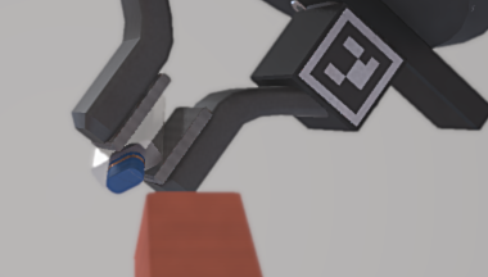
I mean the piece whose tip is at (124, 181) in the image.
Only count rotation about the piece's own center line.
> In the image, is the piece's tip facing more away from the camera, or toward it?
toward
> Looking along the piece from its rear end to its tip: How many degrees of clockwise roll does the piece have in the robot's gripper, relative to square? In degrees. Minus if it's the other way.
-16
